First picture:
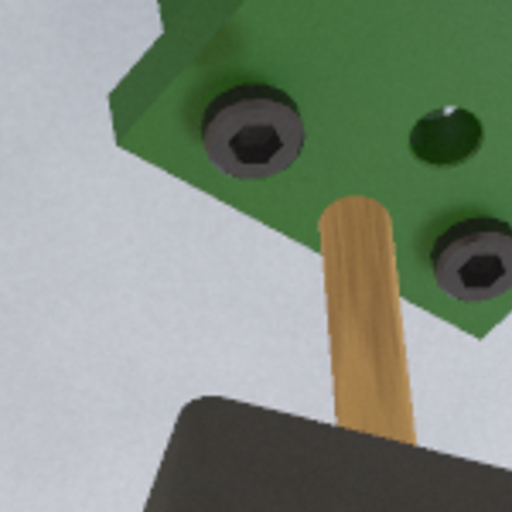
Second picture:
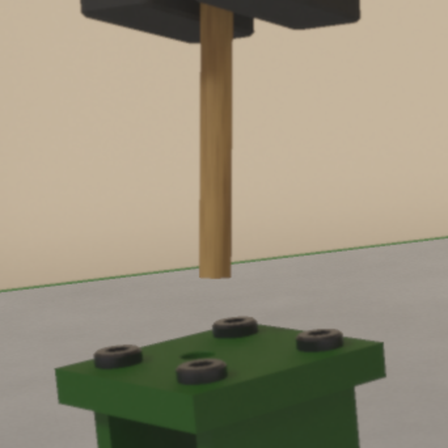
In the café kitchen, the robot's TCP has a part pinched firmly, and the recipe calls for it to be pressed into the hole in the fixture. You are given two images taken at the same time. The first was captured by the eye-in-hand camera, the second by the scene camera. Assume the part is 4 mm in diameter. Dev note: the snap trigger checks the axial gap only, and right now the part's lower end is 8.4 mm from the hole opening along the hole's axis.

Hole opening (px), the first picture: (446, 138)
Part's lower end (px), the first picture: (355, 225)
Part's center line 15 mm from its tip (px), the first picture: (373, 403)
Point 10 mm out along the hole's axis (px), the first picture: (480, 252)
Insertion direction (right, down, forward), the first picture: [-0.23, -0.78, 0.58]
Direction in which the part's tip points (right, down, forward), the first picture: [-0.13, -0.75, 0.65]
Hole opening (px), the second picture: (197, 355)
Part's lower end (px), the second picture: (215, 277)
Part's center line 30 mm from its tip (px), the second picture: (216, 38)
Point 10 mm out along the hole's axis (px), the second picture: (189, 275)
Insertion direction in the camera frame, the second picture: [0.06, 0.99, 0.16]
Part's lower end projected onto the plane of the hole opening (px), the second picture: (221, 342)
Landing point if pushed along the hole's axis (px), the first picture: (330, 129)

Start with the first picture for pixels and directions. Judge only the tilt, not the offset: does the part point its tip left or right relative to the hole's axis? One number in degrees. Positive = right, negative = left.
5.1

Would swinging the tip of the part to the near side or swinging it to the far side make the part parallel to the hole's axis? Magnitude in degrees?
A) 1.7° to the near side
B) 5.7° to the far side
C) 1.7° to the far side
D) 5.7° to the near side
D

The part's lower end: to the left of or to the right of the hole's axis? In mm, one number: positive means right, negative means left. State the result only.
-6

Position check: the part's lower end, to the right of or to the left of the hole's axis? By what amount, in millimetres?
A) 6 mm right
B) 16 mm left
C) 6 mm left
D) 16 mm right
C

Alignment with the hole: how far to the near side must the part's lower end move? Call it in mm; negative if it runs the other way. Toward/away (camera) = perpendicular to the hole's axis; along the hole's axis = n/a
-3

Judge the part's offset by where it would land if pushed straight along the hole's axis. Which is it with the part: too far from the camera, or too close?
Too close to the camera, 3 mm.

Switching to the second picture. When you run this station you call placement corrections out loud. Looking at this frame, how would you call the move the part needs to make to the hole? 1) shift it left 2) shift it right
1

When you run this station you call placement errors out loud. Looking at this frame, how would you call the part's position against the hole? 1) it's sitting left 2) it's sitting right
2
